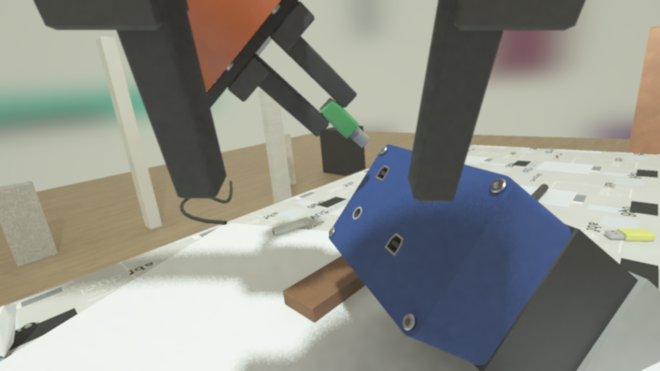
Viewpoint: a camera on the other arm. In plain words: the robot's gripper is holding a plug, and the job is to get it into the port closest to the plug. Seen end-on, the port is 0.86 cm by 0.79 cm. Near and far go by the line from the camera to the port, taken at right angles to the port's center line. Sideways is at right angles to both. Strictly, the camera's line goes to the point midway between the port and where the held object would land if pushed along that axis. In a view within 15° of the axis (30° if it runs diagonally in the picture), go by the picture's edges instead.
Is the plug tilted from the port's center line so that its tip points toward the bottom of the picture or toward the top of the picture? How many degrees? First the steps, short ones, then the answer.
Tip at (364, 141)
30 mm back along its center line: (330, 109)
If it were straight, that would be at (326, 114)
The difference has a component of 6.5 px toward the top of the picture
At about 1.74 px/mm, that's 6.5 / 1.74 = 3.7 mm
Its back end leans asin(3.7 / 30) = 7° that way, so its tip points toward the bottom of the picture
So: down, 7°

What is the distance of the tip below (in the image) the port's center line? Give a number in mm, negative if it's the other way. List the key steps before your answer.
Tip at (364, 141), port at (382, 172)
Gap along the axis ≈ 23.1 mm
Pushed straight in, it lands at (391, 160)
Its miss has a component of 14.8 px toward the top of the picture
Scale that way ≈ 1.55 px/mm
Offset = 14.8 / 1.55 = 9.5 mm
So: -9.5

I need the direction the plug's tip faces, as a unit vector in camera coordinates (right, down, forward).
[0.70, 0.56, 0.44]

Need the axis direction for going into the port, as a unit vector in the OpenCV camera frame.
[0.79, 0.47, 0.40]

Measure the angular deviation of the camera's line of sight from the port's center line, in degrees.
60°

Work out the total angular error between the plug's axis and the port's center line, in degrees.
7°
